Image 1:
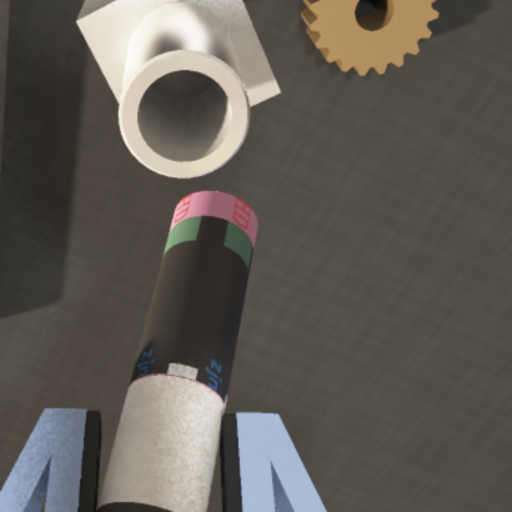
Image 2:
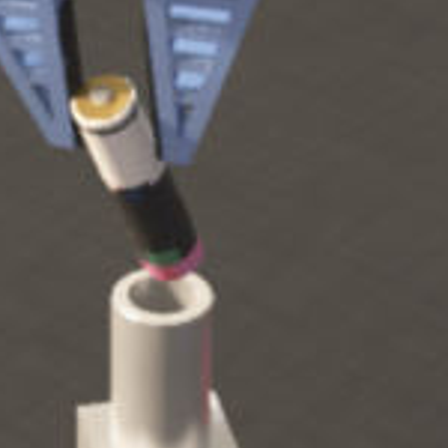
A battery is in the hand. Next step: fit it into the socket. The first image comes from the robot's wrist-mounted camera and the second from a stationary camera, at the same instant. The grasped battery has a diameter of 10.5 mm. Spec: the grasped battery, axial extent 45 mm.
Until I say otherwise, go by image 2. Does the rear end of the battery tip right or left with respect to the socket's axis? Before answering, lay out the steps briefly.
Tip at (174, 257)
30 mm back along its center line: (126, 150)
If it were straight, that would be at (176, 106)
The difference has a component of 49.3 px left
At about 6.03 px/mm, that's 49.3 / 6.03 = 8.2 mm
Its rear end leans asin(8.2 / 30) = 16° that way, so its tip points right
Answer: left

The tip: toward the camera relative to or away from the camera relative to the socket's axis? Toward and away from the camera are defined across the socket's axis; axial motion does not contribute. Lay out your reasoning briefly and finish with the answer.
Image 2: tip at (174, 257), socket at (162, 294)
Image 1: tip at (216, 218), socket at (184, 117)
Let g be the gap along the axis, d the offset away from image 2's camera, and s the offset to the right in image 2
s ≈ 1.9 mm
In image 2 it looks 6.3 mm out along the axis: 0.83 g + 0.55 d = 6.3
In image 1 it looks 12.7 mm out along the axis: 0.31 g - 0.94 d - 0.13 s = 12.7
Solving: g = 13.7 mm, d = -9.2 mm
Answer: toward

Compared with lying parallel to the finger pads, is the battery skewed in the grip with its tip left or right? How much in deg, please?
right, 11°

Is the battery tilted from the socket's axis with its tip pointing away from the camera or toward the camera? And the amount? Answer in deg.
away, 20°
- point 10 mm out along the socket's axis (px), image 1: (186, 143)
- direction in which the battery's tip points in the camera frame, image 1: [0.21, -0.79, 0.58]
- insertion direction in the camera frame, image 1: [0.01, -0.51, 0.86]
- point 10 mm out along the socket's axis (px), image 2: (163, 246)
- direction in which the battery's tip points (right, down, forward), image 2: [0.31, 0.65, 0.69]
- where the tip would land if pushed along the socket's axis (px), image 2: (173, 324)
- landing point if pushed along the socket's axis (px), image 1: (211, 177)

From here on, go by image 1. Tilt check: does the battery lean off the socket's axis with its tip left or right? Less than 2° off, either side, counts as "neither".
right

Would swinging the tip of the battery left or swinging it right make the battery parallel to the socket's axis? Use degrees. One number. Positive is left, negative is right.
14

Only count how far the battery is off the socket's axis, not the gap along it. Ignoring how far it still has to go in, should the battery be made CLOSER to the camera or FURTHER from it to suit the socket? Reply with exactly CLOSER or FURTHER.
CLOSER

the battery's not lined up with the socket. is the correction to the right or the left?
to the left
